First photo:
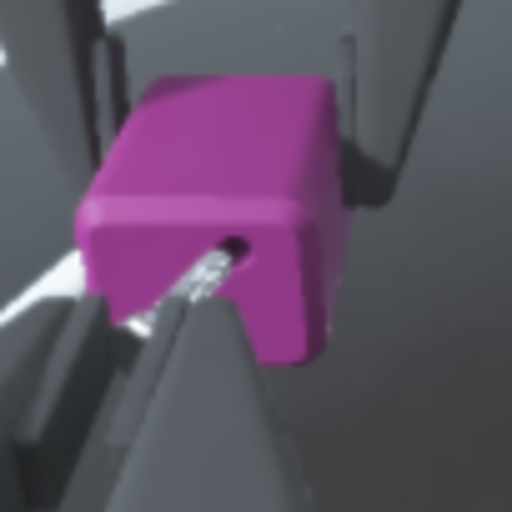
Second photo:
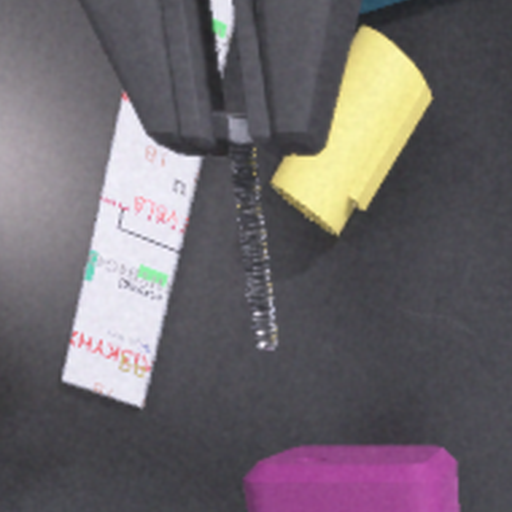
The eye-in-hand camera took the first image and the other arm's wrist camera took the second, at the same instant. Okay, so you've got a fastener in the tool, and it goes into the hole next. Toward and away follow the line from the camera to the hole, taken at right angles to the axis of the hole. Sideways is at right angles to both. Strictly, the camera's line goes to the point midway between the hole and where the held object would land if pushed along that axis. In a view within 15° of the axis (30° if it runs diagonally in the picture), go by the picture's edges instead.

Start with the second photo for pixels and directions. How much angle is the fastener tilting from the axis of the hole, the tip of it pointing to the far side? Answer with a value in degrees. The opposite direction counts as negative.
14

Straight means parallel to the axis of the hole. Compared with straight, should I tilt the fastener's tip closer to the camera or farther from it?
Closer to the camera.

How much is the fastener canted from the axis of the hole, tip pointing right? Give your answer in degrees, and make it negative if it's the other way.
-1

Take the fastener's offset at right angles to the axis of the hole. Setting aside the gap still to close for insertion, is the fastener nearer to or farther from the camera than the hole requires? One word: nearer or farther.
nearer

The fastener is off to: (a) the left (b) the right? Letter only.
a

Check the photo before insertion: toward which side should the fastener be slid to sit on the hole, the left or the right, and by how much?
The right, 3.9 mm
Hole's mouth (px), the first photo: [235, 251]
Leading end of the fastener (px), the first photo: [217, 264]
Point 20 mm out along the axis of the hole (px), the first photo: [201, 353]
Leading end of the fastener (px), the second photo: [266, 346]
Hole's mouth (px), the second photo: [311, 460]
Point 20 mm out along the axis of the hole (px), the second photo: [293, 305]
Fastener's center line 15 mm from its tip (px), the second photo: [249, 210]
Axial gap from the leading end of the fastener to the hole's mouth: 15.0 mm
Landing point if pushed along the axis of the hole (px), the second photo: [282, 468]
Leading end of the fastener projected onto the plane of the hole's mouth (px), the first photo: [242, 194]

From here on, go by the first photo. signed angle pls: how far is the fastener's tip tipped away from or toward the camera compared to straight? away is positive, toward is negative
+10°
